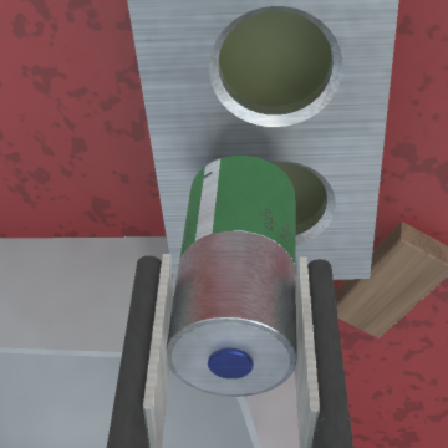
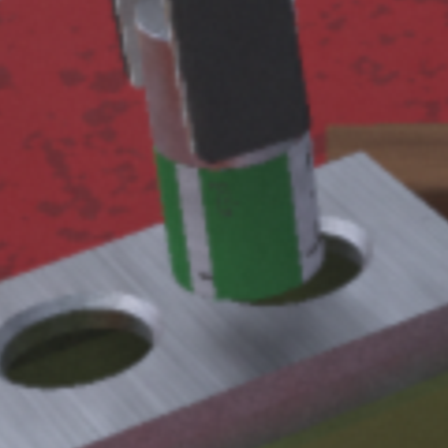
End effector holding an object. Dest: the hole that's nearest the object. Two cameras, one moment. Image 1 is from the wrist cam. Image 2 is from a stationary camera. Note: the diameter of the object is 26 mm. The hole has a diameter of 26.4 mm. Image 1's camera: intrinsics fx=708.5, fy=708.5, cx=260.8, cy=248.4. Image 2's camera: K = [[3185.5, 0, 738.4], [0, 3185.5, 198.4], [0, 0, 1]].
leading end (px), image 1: (242, 196)
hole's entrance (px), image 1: (278, 207)
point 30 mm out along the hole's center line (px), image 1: (282, 289)
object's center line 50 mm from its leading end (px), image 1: (230, 361)
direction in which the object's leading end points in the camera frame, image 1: [0.03, -0.70, 0.71]
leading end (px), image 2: (247, 261)
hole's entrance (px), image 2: (287, 259)
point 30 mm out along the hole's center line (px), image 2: (262, 111)
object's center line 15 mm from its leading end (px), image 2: (238, 186)
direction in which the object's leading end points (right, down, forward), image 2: [0.03, 0.85, 0.53]
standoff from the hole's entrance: 8.2 mm
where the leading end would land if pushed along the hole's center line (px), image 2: (254, 301)
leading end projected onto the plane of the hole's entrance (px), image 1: (242, 176)
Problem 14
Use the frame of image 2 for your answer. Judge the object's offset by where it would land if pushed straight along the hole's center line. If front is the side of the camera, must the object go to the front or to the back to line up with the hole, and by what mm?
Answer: To the back, 12.2 mm.
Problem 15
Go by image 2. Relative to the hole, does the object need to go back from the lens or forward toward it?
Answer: Back from the lens, 12.2 mm.
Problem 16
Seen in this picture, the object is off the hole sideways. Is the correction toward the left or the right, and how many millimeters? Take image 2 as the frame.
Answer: Toward the right, 6.8 mm
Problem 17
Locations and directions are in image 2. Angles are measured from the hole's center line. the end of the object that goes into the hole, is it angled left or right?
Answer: left
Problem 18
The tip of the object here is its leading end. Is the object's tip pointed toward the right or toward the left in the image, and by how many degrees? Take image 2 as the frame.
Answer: Toward the left, 2°
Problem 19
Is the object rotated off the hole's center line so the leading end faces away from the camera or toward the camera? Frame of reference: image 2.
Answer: away
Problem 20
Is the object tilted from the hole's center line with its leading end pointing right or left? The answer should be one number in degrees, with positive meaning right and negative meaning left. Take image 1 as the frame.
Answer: 2
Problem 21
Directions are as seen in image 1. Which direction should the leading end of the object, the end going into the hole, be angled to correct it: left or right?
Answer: left
